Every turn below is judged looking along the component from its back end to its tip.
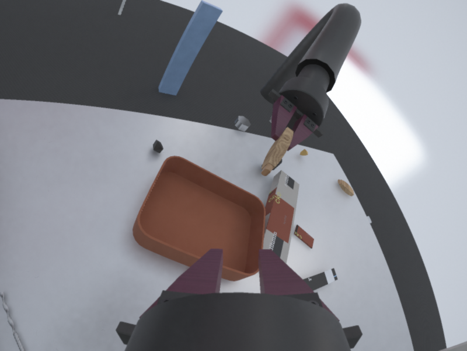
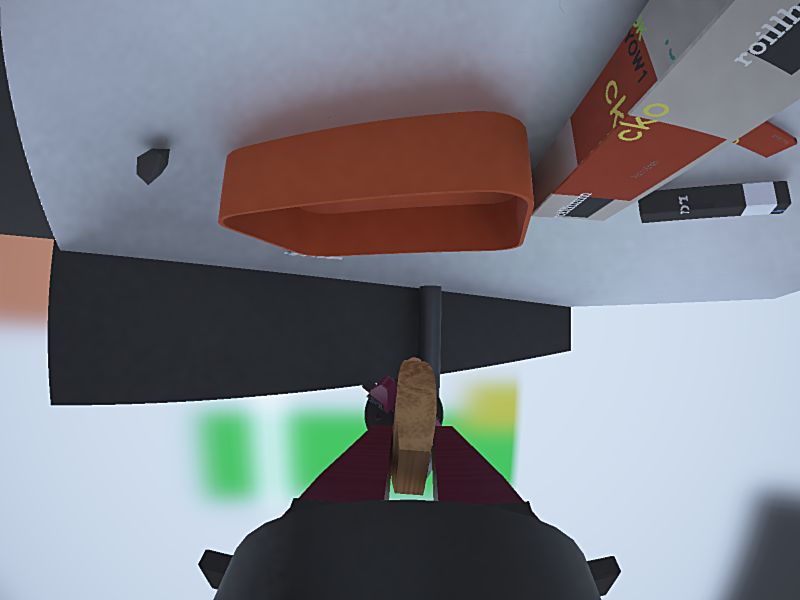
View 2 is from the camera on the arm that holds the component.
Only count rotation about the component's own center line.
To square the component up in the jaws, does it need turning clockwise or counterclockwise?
counterclockwise

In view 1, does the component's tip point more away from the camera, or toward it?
toward
